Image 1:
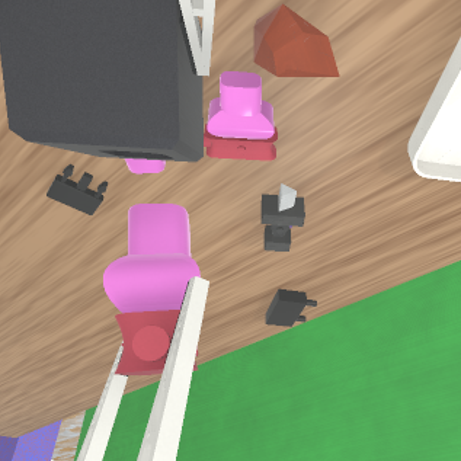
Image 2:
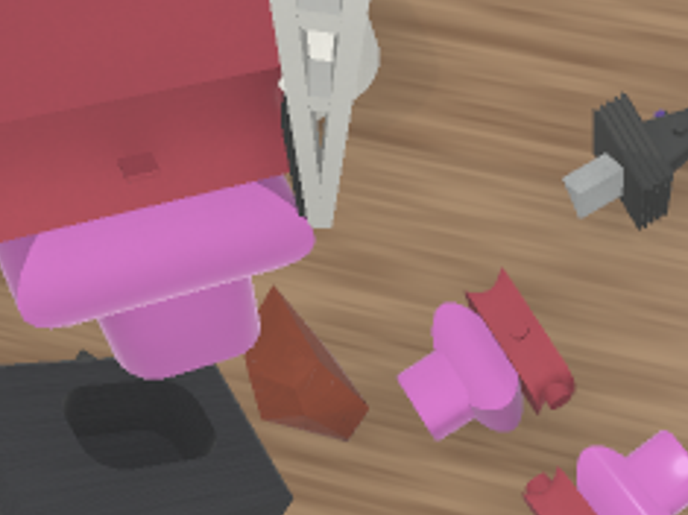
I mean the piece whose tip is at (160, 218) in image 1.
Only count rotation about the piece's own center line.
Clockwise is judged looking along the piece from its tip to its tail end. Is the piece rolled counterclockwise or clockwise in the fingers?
clockwise
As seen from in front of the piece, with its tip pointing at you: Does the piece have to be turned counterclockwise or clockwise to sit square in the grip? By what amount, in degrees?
counterclockwise, 26 deg
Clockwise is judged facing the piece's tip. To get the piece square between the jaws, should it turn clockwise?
no
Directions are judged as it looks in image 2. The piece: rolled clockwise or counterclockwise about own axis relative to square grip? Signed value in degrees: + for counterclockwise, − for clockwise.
26
